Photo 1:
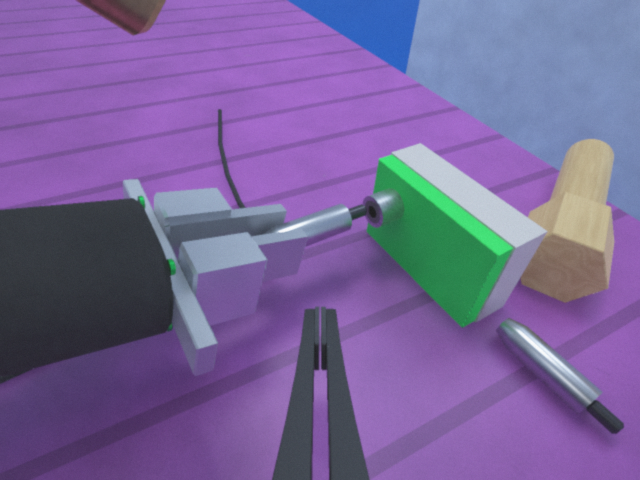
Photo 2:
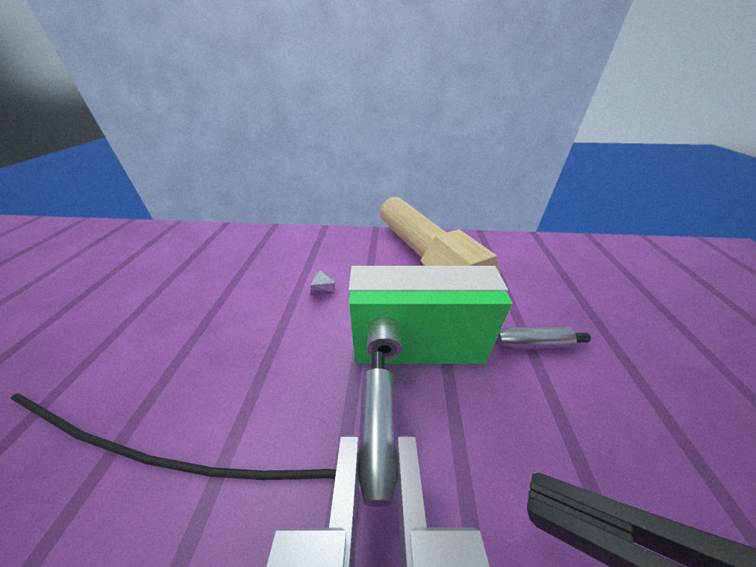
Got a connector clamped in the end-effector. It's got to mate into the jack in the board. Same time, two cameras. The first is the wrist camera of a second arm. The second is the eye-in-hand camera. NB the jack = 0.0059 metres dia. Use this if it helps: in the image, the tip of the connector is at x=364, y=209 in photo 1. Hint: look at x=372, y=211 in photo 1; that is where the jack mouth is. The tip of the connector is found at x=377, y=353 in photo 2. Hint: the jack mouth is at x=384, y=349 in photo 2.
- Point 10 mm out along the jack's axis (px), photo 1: x=353, y=218
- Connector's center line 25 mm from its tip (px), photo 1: x=316, y=227
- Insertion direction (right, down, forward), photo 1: [0.85, -0.33, 0.40]
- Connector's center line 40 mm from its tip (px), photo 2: x=377, y=462
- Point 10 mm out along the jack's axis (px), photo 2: x=384, y=370
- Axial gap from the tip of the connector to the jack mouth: 2.5 mm
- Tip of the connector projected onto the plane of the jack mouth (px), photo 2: x=377, y=348
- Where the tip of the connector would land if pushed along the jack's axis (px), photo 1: x=368, y=207

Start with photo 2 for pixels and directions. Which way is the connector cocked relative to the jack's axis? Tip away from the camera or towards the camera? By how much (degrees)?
0°

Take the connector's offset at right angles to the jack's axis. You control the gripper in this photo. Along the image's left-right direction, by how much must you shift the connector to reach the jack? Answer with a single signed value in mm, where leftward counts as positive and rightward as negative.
-2.7 mm

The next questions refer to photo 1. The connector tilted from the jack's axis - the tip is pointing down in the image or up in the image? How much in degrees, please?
0°
